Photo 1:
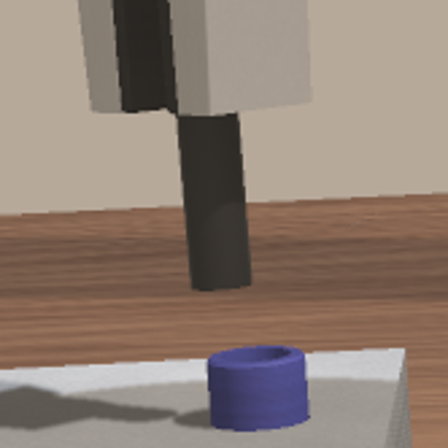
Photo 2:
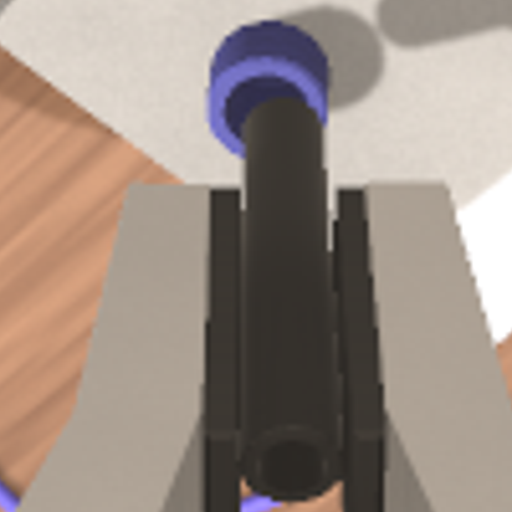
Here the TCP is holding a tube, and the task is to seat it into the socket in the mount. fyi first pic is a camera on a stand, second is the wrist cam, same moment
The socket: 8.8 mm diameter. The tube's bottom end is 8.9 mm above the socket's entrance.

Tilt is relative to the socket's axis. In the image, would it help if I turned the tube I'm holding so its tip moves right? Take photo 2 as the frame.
Yes
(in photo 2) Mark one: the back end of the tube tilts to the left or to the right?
right
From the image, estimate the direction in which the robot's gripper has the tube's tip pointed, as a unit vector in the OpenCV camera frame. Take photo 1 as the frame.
[0.07, 0.99, 0.14]
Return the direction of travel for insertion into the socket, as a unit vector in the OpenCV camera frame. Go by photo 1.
[0.06, 0.98, 0.18]
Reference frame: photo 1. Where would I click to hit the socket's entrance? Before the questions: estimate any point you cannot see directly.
x=255, y=354
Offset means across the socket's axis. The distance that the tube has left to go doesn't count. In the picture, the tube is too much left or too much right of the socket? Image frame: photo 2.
Too much right
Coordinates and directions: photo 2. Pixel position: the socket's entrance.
x=267, y=113
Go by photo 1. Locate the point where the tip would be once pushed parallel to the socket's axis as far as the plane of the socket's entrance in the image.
x=227, y=357
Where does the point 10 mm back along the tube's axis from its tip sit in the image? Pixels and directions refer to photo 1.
x=215, y=205
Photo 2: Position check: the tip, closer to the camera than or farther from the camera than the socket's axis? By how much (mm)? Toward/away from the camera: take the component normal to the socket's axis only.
3 mm closer
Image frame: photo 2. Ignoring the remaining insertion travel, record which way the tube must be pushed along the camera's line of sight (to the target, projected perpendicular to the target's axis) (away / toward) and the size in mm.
Away, 3 mm
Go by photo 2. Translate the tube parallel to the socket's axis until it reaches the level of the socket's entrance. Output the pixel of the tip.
x=285, y=87
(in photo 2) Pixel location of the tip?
x=283, y=132
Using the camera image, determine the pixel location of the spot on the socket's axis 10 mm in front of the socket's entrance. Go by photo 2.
x=263, y=164
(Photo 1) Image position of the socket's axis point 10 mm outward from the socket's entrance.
x=249, y=275
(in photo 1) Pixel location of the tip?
x=221, y=286
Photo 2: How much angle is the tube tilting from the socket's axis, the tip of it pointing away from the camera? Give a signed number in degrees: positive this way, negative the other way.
-1
